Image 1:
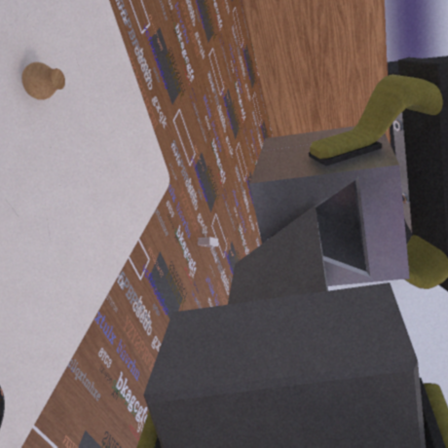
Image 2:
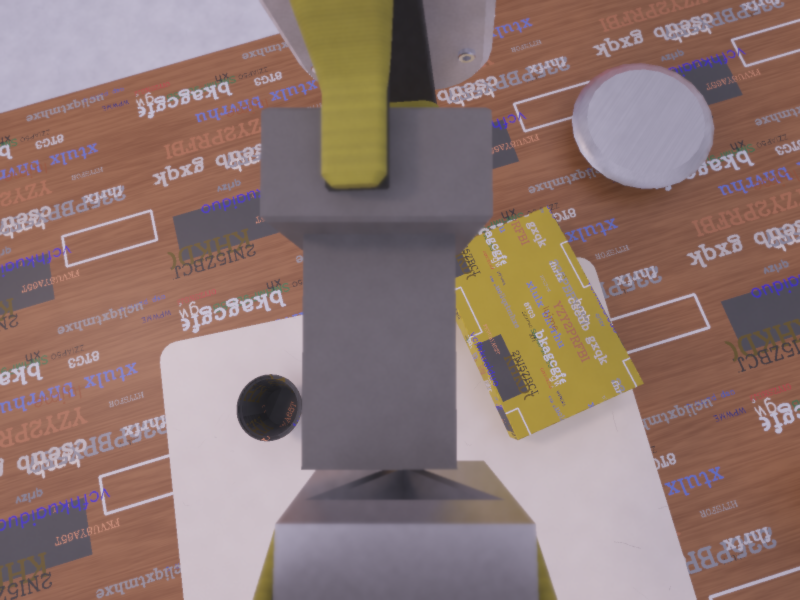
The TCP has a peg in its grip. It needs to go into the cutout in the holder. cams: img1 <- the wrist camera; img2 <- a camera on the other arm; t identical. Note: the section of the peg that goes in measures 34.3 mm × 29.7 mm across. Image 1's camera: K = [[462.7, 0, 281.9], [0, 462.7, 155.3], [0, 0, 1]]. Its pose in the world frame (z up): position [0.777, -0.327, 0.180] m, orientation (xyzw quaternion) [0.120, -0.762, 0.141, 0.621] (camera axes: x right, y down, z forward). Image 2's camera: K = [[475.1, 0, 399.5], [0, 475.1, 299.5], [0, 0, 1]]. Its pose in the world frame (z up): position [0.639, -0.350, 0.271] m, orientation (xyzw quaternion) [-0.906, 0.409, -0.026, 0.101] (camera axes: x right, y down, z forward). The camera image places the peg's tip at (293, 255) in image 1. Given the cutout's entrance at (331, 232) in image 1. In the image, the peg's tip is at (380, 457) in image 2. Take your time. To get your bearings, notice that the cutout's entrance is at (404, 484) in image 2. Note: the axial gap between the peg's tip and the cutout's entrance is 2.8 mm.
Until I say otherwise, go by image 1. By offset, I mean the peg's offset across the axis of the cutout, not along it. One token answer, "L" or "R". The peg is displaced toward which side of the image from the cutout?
L

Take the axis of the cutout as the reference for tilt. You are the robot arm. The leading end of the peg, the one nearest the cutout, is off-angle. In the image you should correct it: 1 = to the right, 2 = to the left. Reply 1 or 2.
1

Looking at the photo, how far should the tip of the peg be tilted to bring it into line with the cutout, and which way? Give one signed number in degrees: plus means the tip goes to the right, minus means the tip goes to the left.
4°

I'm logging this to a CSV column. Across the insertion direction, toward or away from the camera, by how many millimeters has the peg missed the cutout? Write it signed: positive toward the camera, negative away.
-7.6

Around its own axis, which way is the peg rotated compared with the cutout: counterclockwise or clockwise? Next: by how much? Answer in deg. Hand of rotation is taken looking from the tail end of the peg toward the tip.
0°

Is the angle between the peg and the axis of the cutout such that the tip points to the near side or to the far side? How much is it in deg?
0°

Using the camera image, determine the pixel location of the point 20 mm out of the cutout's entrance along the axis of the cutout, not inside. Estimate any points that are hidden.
(333, 266)

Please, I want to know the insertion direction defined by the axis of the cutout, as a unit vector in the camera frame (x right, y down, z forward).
[0.07, -0.34, 0.94]

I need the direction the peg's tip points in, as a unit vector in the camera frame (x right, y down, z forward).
[0.01, -0.33, 0.94]

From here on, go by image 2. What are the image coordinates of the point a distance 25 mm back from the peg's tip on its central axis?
(380, 353)

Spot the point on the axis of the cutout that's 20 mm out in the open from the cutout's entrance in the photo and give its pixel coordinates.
(404, 388)

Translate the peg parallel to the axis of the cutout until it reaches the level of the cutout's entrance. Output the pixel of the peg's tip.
(380, 469)

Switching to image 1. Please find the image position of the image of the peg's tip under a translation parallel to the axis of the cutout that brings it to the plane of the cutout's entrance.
(293, 250)
